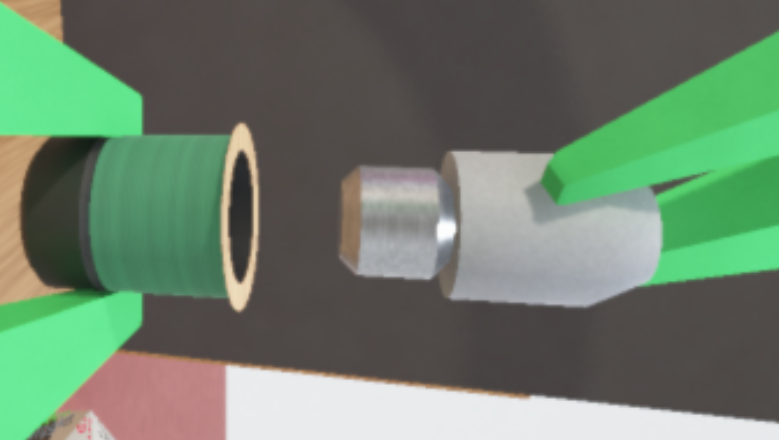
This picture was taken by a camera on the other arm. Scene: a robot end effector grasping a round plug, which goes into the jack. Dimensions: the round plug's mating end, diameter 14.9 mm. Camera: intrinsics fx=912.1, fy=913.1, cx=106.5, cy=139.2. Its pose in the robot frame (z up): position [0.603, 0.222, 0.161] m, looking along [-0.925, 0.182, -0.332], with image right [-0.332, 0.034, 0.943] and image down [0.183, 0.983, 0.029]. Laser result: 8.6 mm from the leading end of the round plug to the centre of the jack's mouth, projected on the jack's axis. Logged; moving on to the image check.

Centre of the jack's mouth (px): (241, 216)

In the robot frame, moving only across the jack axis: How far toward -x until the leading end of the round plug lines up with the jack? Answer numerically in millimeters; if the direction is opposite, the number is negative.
-25.2

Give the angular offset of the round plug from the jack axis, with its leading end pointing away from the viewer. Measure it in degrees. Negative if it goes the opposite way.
-8

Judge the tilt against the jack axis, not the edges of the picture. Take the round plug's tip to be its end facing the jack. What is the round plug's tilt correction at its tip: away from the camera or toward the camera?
The tip needs 8° away from the camera.
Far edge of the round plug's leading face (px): (338, 218)
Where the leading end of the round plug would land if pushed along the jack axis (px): (277, 217)

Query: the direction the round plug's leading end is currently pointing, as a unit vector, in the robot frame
[0.14, -0.03, -0.99]
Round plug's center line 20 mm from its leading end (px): (494, 226)

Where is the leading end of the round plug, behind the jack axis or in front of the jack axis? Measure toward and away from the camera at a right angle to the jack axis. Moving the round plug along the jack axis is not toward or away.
Behind

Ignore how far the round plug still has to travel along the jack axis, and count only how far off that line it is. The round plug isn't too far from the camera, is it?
Yes, it is.
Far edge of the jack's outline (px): (253, 216)
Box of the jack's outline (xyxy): [227, 149, 253, 284]

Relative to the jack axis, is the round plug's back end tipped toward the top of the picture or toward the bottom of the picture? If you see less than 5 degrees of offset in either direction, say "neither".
neither
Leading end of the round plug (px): (340, 219)
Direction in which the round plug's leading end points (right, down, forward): [-0.98, -0.03, 0.20]

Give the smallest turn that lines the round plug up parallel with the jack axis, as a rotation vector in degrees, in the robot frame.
[3, 8, 0]

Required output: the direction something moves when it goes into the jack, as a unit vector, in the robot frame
[0.01, 0.03, -1.00]
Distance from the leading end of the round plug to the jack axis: 26.1 mm
